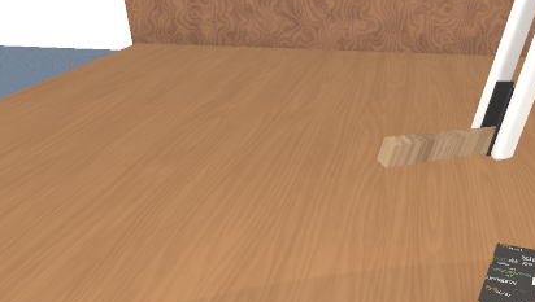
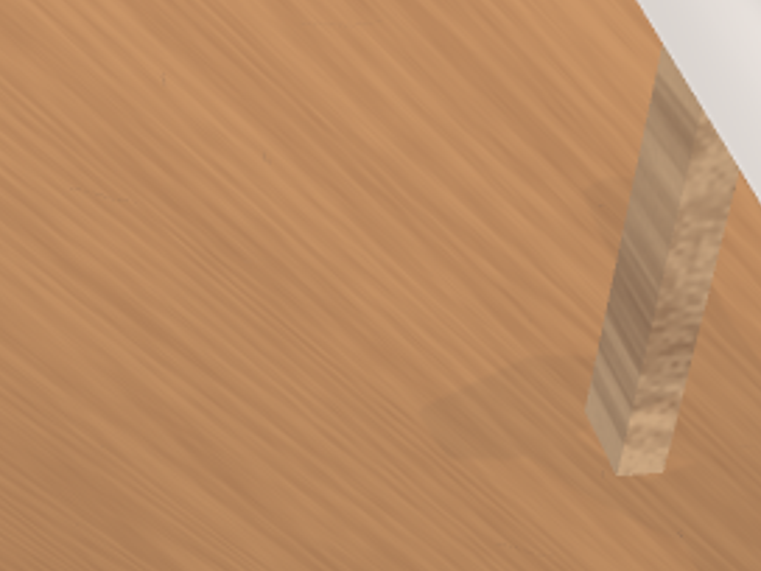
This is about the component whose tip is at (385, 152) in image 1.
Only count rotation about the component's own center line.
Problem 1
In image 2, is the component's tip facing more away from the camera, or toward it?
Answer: away

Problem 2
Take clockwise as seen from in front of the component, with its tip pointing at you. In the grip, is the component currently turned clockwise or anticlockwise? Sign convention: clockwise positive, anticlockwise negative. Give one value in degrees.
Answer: +7

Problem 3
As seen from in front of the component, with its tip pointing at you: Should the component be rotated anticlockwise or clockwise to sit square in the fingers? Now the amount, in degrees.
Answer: 7 deg anticlockwise
